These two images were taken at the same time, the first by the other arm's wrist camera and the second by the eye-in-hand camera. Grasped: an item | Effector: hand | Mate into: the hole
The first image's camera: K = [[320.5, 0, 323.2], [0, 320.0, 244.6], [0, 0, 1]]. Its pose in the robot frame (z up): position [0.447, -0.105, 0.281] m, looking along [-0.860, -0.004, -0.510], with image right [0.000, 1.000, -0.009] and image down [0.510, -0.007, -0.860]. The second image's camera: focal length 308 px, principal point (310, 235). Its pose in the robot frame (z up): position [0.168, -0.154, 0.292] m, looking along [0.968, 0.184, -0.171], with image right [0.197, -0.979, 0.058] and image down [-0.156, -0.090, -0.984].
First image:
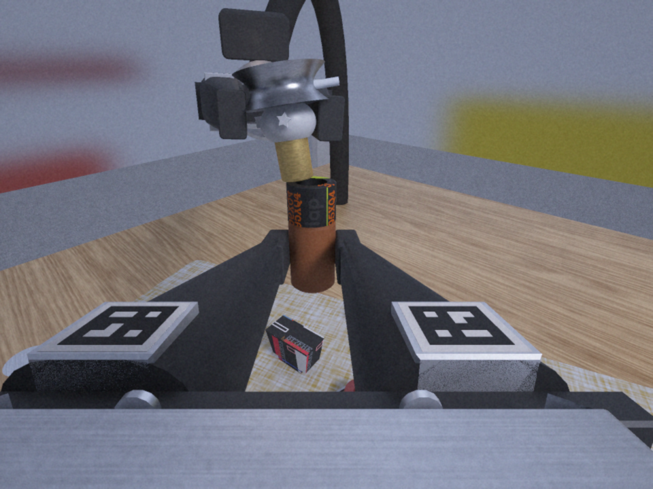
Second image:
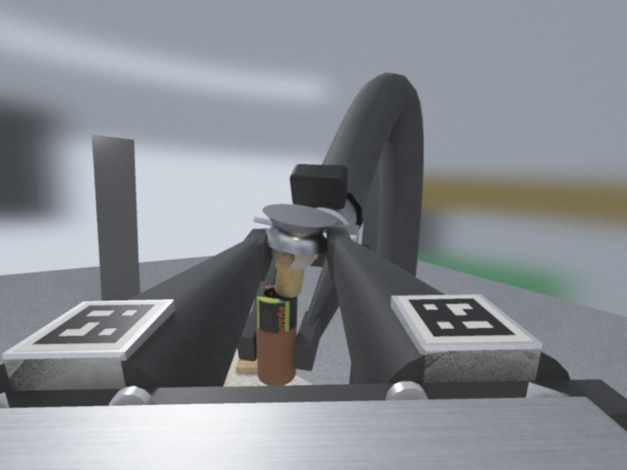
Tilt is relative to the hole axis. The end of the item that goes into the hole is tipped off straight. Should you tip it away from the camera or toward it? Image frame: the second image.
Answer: toward
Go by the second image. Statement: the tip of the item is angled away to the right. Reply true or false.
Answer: false
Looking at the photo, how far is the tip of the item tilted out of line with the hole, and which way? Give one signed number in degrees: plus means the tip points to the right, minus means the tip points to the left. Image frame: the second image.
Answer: -7°
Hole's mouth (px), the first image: (311, 181)
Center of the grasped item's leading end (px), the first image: (297, 178)
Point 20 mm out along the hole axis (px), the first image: (310, 132)
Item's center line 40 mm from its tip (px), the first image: (279, 73)
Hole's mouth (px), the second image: (276, 292)
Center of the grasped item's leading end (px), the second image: (287, 290)
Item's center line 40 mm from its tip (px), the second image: (299, 217)
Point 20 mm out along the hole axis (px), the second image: (276, 256)
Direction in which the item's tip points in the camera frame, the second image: [-0.16, 0.93, 0.33]
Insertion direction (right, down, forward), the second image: [-0.03, 0.96, 0.27]
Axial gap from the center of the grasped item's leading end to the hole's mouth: 1.5 mm
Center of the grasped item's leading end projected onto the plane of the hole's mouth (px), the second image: (287, 293)
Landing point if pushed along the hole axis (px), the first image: (297, 182)
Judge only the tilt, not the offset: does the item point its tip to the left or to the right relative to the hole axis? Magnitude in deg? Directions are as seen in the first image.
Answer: Right, 8 degrees
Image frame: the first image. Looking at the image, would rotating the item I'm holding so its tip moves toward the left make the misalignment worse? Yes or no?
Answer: No
